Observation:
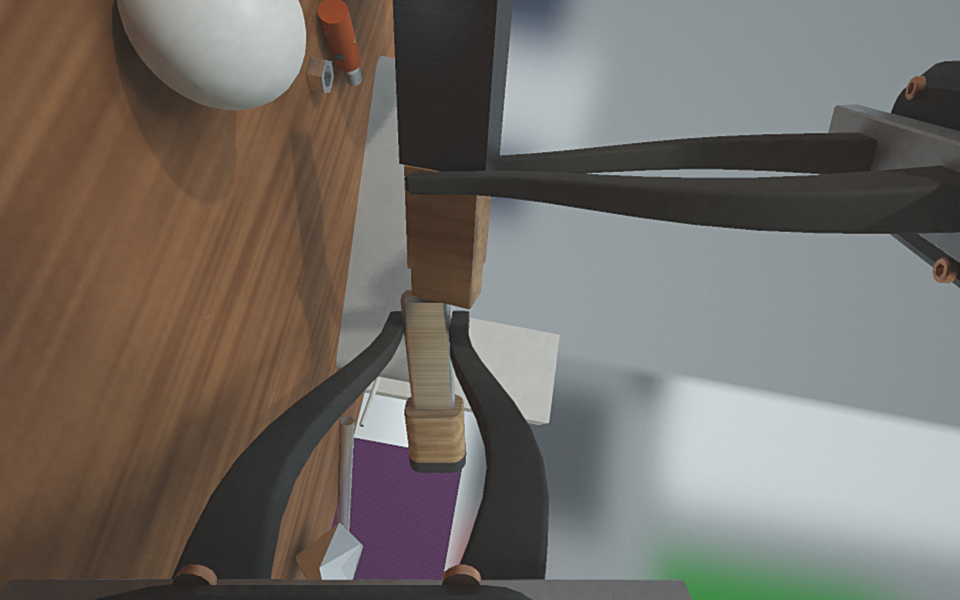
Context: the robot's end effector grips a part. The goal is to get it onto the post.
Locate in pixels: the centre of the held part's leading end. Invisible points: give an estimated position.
(446, 293)

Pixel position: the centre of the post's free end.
(424, 293)

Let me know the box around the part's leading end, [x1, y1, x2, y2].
[410, 277, 482, 310]

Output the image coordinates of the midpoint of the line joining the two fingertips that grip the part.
(423, 173)

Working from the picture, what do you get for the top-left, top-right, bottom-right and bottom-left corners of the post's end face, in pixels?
(406, 289), (445, 289), (443, 296), (404, 296)

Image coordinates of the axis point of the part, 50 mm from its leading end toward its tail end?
(450, 138)

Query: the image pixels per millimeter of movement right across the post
3.0

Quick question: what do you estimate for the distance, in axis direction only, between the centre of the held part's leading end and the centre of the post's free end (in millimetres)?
1.3 mm

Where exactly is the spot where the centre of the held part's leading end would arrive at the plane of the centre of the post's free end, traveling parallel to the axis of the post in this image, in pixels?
(447, 296)

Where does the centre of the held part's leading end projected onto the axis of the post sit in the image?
(424, 289)

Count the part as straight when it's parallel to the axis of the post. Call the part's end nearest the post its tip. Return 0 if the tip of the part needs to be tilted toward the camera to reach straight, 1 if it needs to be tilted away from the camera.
0

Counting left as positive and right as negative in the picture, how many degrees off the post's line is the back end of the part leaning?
-4°

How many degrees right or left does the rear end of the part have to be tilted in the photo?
4° left.

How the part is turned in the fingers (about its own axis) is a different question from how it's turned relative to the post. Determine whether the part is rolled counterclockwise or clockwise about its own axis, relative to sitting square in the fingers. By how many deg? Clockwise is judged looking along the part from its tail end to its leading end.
0°

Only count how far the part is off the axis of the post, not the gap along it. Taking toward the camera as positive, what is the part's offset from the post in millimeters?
3.5 mm

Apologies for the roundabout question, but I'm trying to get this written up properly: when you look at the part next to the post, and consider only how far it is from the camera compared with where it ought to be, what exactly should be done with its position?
Move it farther from the camera

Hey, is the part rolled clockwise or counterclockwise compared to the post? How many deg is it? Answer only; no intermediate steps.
clockwise, 18°

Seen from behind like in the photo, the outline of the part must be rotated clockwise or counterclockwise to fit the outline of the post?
counterclockwise
